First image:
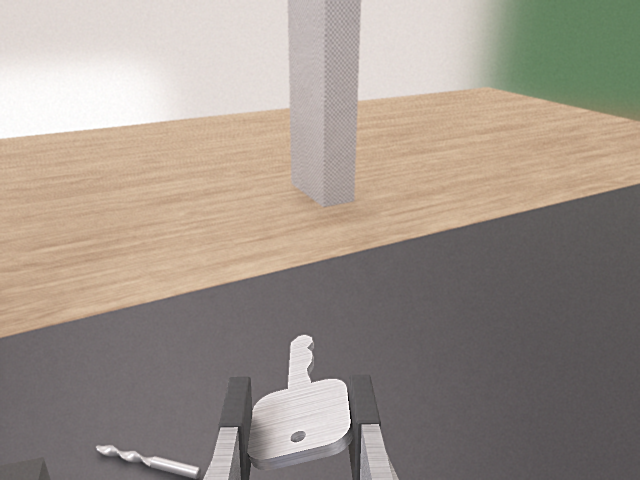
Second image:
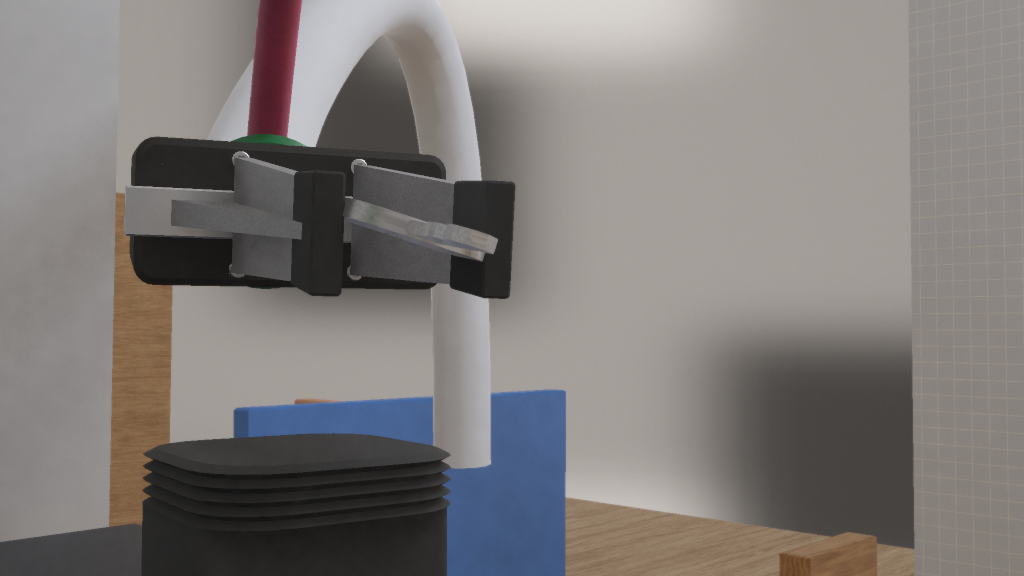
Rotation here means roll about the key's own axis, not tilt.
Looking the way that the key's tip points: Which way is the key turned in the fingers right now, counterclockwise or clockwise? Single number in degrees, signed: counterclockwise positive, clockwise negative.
16
